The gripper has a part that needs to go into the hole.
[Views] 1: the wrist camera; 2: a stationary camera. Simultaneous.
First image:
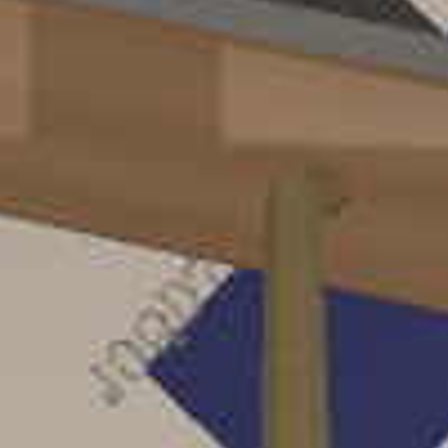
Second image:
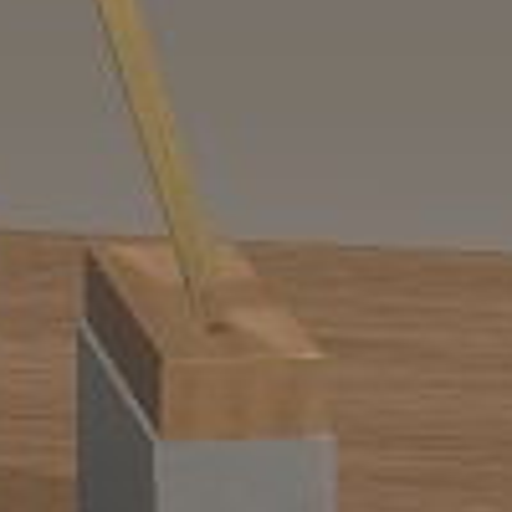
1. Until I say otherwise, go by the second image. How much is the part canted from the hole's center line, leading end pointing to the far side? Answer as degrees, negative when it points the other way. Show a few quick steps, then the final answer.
If it were straight, the part would be seen about 79° from end-on
It's seen about 67° from end-on
Its back end leans 79 - 67 = 12° to the near side, so its leading end points to the far side
=> 12
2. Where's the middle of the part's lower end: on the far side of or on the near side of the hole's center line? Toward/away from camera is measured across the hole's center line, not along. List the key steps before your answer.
Leading end at (206, 287), hole at (209, 328)
Gap along the axis ≈ 4.4 mm
Pushed straight in, it lands at (206, 325)
Its miss has a component of 3.5 px to the far side
Scale that way ≈ 1.77 px/mm
Offset = 3.5 / 1.77 = 2.0 mm
=> Far side
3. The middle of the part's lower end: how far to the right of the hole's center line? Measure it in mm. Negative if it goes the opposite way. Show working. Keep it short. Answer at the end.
Leading end at (206, 287), hole at (209, 328)
Gap along the axis ≈ 4.4 mm
Pushed straight in, it lands at (206, 325)
Its miss has a component of 3.0 px left
Scale that way ≈ 8.62 px/mm
Offset = 3.0 / 8.62 = 0.3 mm
=> -0.3
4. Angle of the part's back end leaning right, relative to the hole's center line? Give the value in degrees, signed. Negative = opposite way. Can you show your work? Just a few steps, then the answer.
Leading end at (206, 287)
30 mm back along its center line: (132, 53)
If it were straight, that would be at (205, 27)
The difference has a component of 73.5 px left
At about 8.8 px/mm, that's 73.5 / 8.8 = 8.4 mm
Its back end leans asin(8.4 / 30) = 16° that way, so its leading end points right
=> -16
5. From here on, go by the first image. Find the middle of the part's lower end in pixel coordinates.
(292, 195)
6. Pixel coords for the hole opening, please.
(320, 191)
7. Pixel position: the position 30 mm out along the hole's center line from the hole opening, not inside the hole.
(284, 259)
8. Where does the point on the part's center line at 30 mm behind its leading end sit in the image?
(295, 405)
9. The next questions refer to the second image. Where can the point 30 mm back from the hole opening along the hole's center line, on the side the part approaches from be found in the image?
(209, 68)
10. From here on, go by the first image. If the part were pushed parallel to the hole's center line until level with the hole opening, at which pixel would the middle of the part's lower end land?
(297, 187)
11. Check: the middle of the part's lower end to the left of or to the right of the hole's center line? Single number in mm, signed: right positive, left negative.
-2.0
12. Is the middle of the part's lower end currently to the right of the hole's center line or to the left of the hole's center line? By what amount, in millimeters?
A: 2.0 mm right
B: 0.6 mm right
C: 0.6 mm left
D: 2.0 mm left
D
